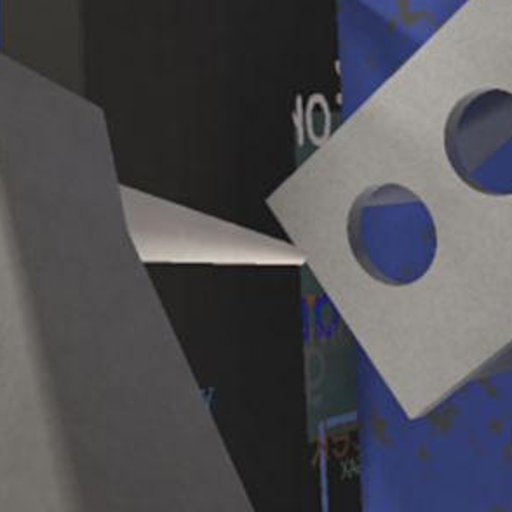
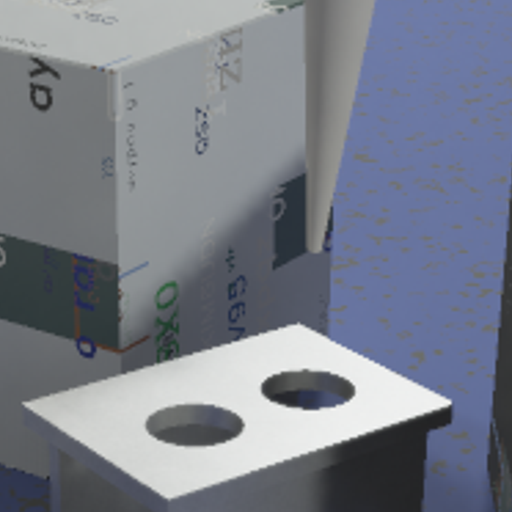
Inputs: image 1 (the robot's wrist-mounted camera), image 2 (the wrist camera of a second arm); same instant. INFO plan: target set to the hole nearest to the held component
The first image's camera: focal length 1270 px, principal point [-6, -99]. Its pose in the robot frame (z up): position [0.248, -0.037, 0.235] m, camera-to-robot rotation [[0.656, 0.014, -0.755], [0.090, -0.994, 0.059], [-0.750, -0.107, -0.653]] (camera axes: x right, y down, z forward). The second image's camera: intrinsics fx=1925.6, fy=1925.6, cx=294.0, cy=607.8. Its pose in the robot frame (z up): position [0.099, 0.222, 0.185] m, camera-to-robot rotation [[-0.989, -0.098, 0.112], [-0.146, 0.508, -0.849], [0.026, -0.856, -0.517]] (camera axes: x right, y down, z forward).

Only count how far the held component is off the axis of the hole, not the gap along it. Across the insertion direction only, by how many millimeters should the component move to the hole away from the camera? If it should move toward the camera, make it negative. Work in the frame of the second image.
-2 mm
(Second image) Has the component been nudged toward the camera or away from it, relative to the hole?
Away from it
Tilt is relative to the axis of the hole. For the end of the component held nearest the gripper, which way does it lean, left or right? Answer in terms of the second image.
right
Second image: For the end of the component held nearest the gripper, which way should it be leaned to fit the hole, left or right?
left
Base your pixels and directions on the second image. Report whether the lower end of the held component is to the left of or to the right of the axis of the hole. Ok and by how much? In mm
0 mm
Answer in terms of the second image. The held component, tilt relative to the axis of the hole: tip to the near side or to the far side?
Far side
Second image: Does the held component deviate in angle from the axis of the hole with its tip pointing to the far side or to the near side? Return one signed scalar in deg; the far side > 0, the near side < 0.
10
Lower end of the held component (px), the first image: [300, 256]
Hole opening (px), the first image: [390, 233]
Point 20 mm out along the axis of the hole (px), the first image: [317, 242]
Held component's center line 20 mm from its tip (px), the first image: [208, 239]
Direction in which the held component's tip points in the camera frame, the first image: [0.77, 0.28, 0.57]
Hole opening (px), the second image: [308, 389]
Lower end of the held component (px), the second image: [314, 249]
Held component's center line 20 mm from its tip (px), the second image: [325, 137]
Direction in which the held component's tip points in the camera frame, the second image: [-0.08, 0.75, 0.66]
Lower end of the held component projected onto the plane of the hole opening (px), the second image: [309, 385]
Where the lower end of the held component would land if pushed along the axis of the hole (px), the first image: [389, 244]
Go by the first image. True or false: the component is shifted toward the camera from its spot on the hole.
False
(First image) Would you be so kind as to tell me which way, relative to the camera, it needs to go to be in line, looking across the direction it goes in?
Toward the camera
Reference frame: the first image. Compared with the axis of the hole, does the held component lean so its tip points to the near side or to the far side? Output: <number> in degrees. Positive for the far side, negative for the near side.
-1
